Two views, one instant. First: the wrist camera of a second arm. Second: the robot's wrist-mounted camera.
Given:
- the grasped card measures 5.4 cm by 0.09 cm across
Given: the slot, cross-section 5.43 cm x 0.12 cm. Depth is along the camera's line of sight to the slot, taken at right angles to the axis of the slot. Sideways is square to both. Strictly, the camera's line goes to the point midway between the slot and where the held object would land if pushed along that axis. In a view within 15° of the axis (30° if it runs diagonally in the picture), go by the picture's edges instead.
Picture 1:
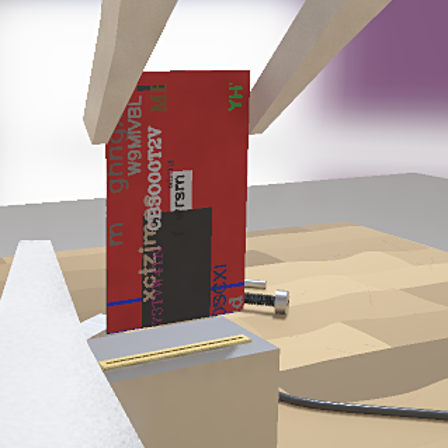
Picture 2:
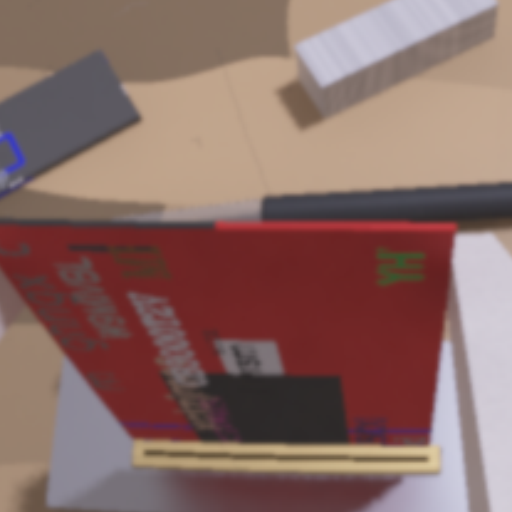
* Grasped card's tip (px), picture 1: (177, 322)
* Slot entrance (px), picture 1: (177, 349)
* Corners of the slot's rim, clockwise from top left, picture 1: (108, 362), (239, 337), (241, 338), (109, 363)
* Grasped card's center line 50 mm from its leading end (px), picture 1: (179, 178)
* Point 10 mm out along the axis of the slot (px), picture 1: (177, 322)
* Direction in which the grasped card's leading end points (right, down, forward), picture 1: [0.01, 0.99, 0.15]
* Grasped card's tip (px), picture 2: (279, 443)
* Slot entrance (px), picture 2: (284, 457)
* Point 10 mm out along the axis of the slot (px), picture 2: (278, 443)
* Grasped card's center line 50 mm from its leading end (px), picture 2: (243, 345)
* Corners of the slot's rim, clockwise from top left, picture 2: (149, 449), (423, 455), (423, 461), (148, 455)
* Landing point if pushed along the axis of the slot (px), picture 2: (284, 457)
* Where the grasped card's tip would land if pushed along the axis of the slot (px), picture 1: (177, 349)
